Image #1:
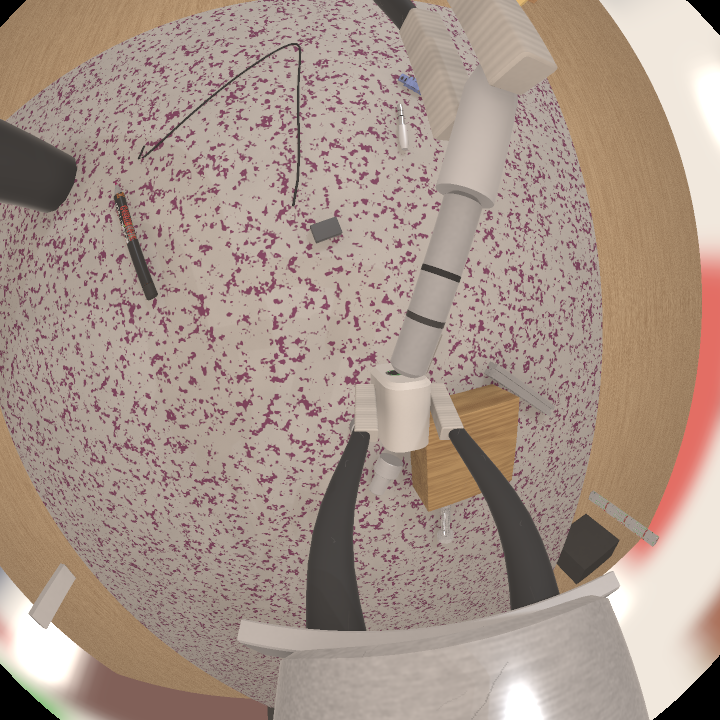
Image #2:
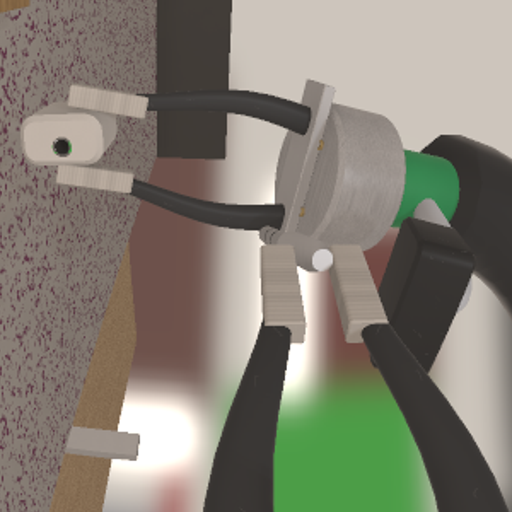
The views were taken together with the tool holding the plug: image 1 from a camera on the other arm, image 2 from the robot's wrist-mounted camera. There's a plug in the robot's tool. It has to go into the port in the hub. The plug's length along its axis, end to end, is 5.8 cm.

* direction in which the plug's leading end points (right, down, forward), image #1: [-0.28, 0.91, 0.29]
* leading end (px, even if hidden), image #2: (266, 234)

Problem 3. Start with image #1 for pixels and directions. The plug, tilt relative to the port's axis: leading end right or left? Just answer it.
left

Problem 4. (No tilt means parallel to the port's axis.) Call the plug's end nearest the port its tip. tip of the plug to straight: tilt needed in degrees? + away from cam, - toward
-3°

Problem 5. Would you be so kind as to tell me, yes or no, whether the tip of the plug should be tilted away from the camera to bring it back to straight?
No
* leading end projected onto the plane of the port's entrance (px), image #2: (260, 206)
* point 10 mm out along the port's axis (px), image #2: (55, 153)
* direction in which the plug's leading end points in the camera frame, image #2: [-0.20, -0.02, 0.98]
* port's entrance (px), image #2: (62, 147)
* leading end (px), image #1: (406, 371)
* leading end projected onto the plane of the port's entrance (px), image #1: (403, 501)
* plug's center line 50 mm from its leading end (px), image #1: (490, 98)
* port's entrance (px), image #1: (394, 372)

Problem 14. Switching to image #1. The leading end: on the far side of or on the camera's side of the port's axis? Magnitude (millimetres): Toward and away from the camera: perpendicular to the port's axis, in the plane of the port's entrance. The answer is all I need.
camera's side, 88.8 mm

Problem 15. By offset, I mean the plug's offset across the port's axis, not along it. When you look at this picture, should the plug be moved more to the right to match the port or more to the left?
left

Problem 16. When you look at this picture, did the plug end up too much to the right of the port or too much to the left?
right
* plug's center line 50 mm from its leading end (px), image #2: (312, 255)
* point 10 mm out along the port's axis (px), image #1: (394, 352)

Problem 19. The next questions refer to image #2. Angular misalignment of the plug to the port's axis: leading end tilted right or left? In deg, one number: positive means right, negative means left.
-4

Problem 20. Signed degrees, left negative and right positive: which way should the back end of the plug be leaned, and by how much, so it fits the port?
-4°
